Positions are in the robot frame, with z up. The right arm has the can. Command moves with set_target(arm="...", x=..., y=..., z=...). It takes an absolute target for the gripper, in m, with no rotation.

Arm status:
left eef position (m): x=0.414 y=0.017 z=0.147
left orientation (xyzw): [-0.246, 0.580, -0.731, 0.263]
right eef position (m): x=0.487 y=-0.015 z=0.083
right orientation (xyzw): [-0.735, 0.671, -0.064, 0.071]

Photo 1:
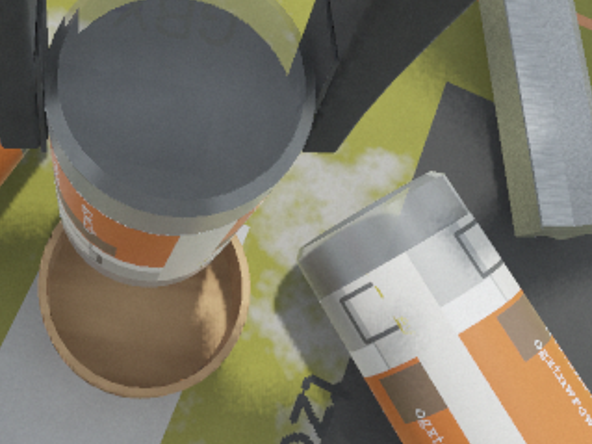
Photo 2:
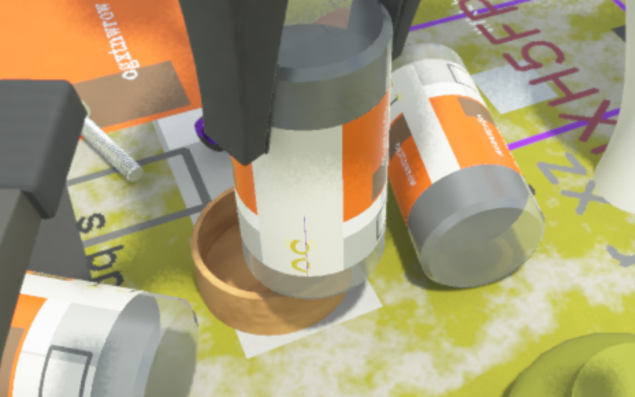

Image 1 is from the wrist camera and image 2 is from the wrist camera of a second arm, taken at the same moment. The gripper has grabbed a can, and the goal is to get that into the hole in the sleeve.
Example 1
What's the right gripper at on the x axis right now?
0.487

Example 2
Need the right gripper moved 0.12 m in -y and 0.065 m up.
set_target(arm="right", x=0.487, y=-0.135, z=0.148)
